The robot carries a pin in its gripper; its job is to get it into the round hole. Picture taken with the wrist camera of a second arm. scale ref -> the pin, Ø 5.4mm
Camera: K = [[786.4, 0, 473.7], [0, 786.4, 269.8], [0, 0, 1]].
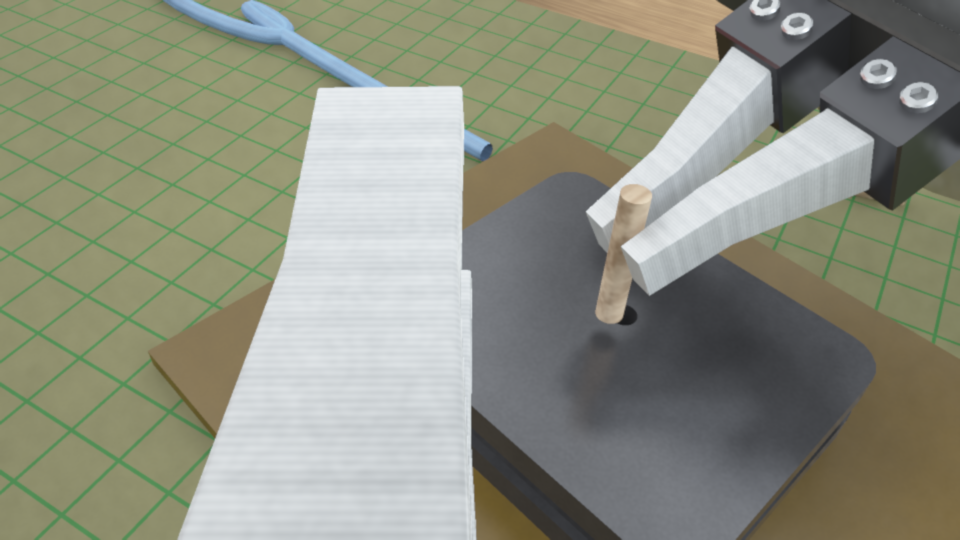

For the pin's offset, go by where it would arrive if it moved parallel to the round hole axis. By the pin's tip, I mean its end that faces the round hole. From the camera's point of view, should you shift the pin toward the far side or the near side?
The far side

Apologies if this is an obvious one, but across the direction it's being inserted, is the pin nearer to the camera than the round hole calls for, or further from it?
nearer

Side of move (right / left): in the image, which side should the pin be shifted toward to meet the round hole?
Right

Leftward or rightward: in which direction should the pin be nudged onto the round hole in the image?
Rightward

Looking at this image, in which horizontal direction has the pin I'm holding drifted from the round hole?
To the left.
